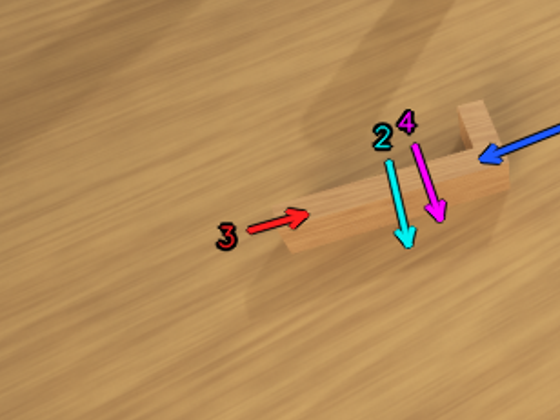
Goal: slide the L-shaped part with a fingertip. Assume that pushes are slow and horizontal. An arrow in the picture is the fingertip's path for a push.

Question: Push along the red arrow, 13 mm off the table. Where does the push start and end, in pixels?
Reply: From (250, 230) to (304, 214)

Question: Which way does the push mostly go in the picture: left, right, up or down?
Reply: right

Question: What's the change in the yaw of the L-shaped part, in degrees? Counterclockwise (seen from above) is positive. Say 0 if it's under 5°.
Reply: 0
